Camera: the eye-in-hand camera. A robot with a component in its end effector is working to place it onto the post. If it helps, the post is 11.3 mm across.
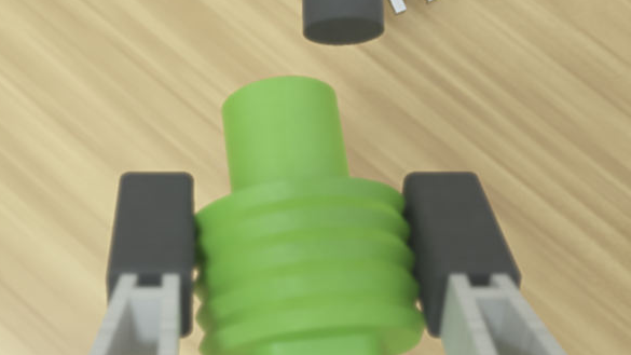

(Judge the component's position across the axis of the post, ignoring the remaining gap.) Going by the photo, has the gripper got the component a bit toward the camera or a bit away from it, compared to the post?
A bit away from the camera, 1.1 mm.
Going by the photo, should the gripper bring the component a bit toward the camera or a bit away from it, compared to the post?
A bit toward the camera, 1.1 mm.
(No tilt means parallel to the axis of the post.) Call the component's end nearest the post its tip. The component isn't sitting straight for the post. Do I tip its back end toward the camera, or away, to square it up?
Away
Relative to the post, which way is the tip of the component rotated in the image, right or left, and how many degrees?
Left, 6.8 degrees
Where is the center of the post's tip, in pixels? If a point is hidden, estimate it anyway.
[343, 31]
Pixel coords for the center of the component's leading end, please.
[278, 102]
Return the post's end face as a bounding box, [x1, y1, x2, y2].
[302, 16, 384, 45]
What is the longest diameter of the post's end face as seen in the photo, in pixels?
82 px
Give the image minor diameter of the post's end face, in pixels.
29 px
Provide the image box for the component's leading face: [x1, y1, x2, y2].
[221, 74, 336, 128]
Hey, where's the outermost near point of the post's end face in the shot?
[344, 16]
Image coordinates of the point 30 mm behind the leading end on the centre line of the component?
[308, 311]
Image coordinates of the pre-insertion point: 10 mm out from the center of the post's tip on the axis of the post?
[345, 100]
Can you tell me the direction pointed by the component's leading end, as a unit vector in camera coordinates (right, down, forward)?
[-0.10, -0.91, 0.39]
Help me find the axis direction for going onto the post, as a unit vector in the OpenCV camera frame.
[0.00, -0.98, 0.22]
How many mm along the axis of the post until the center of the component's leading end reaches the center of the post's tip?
9.7 mm
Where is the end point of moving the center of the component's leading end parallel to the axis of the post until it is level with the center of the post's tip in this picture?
[277, 37]
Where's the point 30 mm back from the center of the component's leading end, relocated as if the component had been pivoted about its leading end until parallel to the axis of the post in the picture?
[282, 320]
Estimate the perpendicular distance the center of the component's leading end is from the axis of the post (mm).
9.3 mm
